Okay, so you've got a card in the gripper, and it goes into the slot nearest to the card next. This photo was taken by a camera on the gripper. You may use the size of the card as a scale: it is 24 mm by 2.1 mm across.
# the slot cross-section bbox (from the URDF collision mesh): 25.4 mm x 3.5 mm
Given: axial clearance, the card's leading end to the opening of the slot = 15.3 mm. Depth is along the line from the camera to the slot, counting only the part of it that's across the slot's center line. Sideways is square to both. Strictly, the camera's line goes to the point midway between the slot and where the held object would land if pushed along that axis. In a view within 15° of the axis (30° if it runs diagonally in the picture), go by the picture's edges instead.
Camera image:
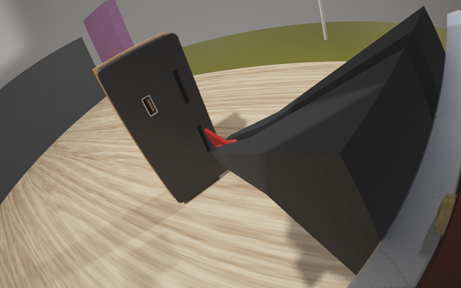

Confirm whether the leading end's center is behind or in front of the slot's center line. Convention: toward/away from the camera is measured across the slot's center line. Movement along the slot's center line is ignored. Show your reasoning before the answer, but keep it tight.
Leading end at (212, 141), slot at (204, 139)
Gap along the axis ≈ 15.3 mm
Pushed straight in, it lands at (202, 134)
Its miss has a component of 4.3 px toward the viewer
Scale that way ≈ 1.06 px/mm
Offset = 4.3 / 1.06 = 4.1 mm
Final answer: In front

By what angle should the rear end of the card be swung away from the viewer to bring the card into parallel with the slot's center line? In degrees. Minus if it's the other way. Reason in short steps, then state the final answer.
If it were straight, the card would be seen about 38° from end-on
It's seen about 36° from end-on
Its rear end leans 38 - 36 = 2° toward the viewer, so its leading end points away from the viewer
Final answer: 2

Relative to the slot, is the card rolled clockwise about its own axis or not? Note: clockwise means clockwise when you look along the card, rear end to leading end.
No

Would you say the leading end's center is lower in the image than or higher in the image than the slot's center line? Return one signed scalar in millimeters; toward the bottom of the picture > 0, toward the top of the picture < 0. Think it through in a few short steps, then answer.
Leading end at (212, 141), slot at (204, 139)
Gap along the axis ≈ 15.3 mm
Pushed straight in, it lands at (202, 134)
Its miss has a component of 3.1 px toward the top of the picture
Scale that way ≈ 1.31 px/mm
Offset = 3.1 / 1.31 = 2.4 mm
Final answer: -2.4

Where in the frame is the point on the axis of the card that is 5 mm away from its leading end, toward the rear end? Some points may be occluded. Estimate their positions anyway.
(216, 143)

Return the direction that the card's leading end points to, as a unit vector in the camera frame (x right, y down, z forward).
[-0.56, -0.34, 0.76]

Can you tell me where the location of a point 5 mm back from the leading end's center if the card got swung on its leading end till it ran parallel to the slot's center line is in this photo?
(216, 144)

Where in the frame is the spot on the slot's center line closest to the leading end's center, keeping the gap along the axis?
(214, 146)
